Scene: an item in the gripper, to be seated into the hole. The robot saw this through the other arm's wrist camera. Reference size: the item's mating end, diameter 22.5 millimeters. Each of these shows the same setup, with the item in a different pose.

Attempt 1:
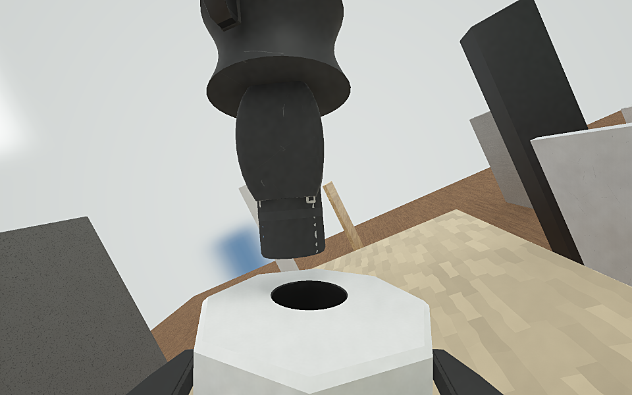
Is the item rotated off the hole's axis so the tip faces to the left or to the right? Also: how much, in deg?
5° right

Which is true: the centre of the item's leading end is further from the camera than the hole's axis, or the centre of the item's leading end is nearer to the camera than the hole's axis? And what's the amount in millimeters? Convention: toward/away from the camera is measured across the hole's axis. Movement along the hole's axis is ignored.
5.2 mm further

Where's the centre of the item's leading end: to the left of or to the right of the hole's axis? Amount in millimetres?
5.3 mm left

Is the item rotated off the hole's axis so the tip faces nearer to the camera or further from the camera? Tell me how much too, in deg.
2° nearer
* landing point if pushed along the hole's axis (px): [293, 287]
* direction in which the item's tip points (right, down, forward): [0.08, 1.00, -0.03]

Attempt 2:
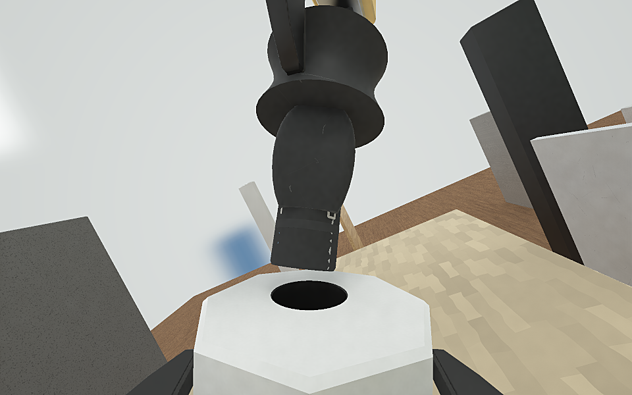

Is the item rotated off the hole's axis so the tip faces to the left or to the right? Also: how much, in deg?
6° left

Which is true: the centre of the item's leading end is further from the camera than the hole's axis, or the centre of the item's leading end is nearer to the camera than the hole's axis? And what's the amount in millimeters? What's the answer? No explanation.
3.0 mm further

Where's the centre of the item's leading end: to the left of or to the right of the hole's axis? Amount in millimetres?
2.3 mm left

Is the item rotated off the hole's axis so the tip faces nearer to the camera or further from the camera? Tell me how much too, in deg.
13° nearer
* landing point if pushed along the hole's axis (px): [302, 289]
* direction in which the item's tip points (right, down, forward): [-0.11, 0.97, -0.22]

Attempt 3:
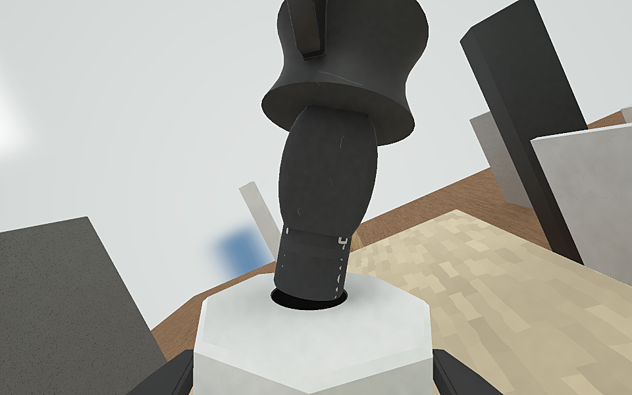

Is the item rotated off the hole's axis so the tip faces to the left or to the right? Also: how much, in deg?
9° left

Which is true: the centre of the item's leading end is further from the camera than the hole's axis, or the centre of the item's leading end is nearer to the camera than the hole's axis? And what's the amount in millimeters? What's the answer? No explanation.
2.1 mm nearer

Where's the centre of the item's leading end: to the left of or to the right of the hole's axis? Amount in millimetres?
0.5 mm left

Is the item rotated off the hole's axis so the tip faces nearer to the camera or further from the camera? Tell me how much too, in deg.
3° nearer
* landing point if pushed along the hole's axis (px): [307, 295]
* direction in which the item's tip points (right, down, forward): [-0.17, 0.98, -0.05]
